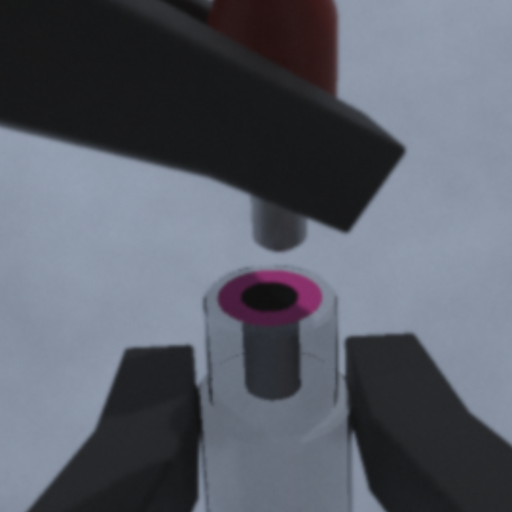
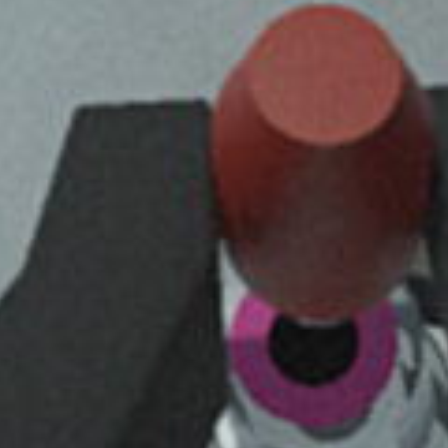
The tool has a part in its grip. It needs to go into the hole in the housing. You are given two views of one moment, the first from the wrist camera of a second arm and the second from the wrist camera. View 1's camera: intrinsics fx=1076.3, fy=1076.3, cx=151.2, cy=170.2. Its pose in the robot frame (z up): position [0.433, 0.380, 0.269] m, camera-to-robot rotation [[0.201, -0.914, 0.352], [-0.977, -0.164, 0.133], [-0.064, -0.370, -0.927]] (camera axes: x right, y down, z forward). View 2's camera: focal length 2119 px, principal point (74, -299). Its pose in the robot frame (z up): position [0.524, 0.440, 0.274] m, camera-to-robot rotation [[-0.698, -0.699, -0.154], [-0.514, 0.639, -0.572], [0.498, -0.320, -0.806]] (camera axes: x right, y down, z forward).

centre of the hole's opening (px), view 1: (269, 296)
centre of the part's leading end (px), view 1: (279, 241)
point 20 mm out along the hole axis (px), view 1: (262, 119)
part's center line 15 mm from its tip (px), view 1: (275, 110)
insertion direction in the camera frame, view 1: [0.08, 0.90, 0.42]
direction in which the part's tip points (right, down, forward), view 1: [0.09, 0.85, 0.52]
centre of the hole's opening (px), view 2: (313, 341)
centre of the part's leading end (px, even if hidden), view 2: (317, 285)
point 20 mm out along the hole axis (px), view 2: (277, 217)
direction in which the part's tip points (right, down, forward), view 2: [0.08, 0.56, 0.82]
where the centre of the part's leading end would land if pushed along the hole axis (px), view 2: (328, 325)
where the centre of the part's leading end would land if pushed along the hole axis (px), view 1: (281, 299)
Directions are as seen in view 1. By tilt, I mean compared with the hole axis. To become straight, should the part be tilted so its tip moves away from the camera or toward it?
It should be tilted so its tip moves toward the camera.
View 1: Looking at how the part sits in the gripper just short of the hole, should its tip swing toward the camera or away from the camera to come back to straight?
Its tip should swing 7° toward the camera.
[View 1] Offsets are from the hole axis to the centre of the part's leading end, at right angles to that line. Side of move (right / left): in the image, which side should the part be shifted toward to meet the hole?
Left
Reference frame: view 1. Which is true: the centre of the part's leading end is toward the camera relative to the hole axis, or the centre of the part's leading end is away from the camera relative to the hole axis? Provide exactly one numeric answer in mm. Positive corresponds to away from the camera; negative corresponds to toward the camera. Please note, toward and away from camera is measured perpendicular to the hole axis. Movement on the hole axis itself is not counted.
-0.6
